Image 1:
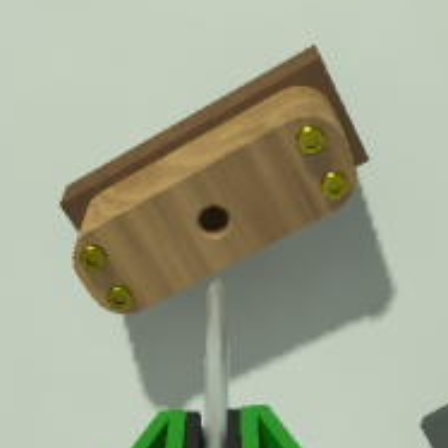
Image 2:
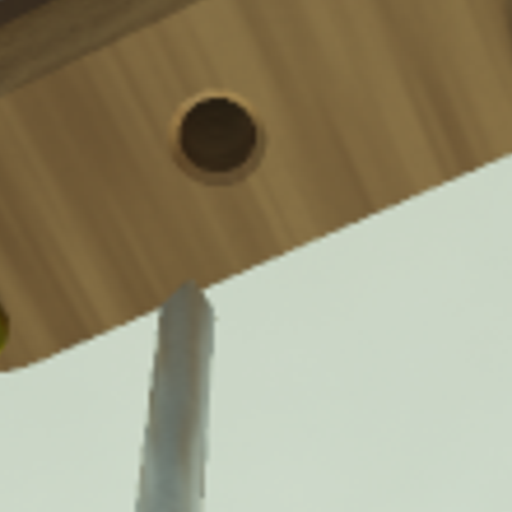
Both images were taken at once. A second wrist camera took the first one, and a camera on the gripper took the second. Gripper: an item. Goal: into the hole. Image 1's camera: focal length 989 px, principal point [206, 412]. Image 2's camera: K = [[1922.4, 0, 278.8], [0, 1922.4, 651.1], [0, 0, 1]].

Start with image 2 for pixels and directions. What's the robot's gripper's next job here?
Shift the item 1.1 mm right. Then slide it straight in.
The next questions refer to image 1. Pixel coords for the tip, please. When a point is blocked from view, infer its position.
[217, 279]
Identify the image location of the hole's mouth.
[213, 221]
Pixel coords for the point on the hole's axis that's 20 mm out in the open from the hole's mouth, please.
[212, 261]
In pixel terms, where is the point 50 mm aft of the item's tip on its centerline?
[215, 431]
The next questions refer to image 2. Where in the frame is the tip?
[190, 283]
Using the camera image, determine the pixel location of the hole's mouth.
[217, 139]
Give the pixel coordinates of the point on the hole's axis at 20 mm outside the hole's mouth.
[210, 238]
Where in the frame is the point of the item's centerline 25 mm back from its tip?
[173, 465]
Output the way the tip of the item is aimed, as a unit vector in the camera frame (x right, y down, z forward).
[0.00, -0.56, 0.83]
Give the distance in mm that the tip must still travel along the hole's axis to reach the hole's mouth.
27.8 mm
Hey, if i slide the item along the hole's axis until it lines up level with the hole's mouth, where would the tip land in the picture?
[203, 138]
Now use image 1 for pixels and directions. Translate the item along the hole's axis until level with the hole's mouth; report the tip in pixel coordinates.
[218, 221]
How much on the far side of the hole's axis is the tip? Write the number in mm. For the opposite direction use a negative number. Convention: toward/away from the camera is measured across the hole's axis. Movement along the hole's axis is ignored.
0.0
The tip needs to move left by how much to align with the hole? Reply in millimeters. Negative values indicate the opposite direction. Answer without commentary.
1.1
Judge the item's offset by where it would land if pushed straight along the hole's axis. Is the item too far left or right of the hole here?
right
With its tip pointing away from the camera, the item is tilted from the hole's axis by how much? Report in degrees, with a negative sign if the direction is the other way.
0
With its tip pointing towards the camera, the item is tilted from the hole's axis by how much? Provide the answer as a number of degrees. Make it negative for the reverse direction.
0
